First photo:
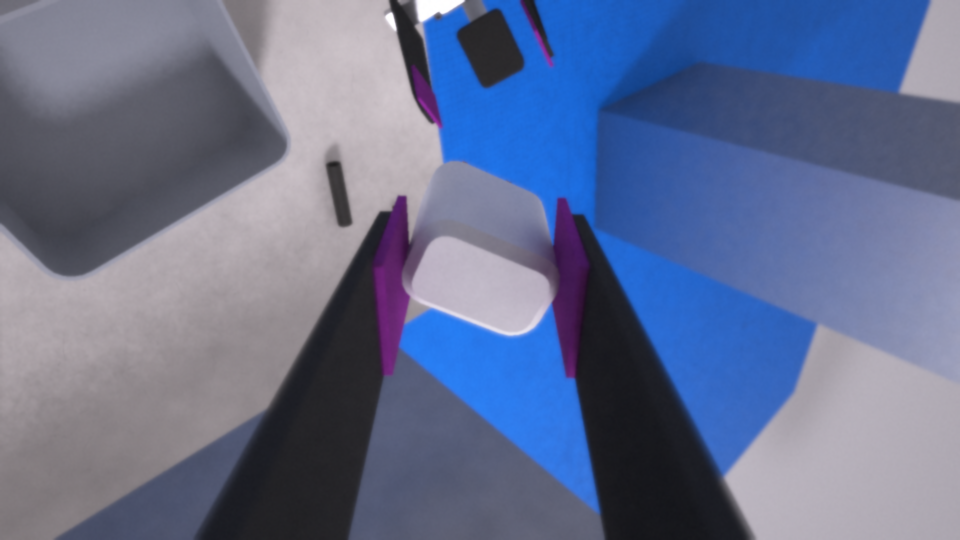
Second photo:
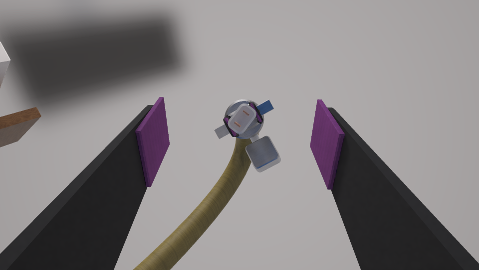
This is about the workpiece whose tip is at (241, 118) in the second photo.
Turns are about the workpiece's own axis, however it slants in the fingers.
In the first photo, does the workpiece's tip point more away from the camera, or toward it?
away

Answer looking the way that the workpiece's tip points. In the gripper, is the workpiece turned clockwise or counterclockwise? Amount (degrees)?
clockwise, 24°

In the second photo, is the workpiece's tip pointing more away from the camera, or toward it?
toward

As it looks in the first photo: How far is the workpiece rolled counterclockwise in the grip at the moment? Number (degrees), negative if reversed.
-24
